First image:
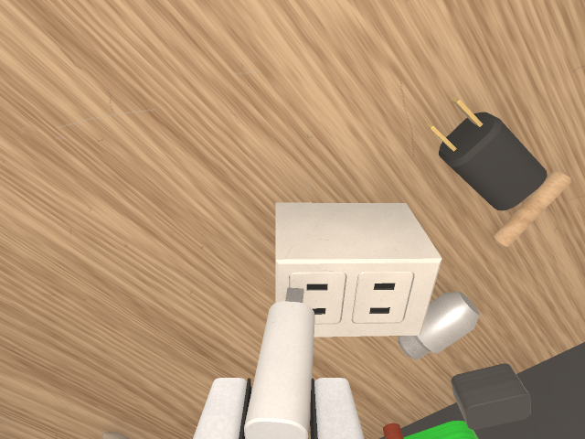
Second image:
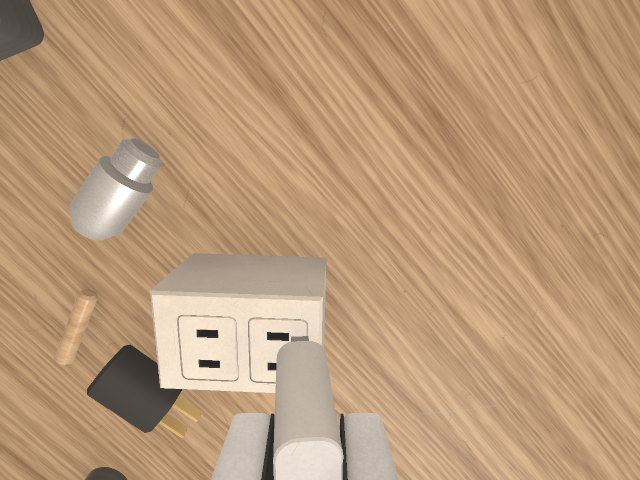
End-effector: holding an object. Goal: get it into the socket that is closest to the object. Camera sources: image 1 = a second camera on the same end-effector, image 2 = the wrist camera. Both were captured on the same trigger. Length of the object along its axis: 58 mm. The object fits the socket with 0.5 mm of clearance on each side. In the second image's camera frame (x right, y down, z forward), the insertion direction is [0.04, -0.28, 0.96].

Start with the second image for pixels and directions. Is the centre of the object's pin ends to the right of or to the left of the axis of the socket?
right
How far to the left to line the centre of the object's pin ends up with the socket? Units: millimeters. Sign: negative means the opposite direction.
8.0
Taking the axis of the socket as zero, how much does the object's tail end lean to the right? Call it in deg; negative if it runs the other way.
7
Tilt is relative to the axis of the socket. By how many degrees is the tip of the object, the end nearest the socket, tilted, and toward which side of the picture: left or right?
7° to the left
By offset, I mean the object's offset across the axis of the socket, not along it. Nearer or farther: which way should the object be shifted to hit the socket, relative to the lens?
Farther
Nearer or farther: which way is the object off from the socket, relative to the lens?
Nearer
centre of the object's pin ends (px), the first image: [295, 301]
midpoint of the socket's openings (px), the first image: [316, 299]
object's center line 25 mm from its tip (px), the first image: [289, 352]
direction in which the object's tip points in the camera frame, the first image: [0.09, -0.49, 0.87]
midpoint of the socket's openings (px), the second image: [278, 351]
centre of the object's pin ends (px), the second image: [300, 352]
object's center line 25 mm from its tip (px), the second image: [302, 397]
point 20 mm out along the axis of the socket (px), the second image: [269, 385]
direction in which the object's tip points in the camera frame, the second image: [-0.09, -0.29, 0.95]
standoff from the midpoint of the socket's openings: 0.6 mm
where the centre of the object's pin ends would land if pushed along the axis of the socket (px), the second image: [300, 352]
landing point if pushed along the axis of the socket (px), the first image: [295, 300]
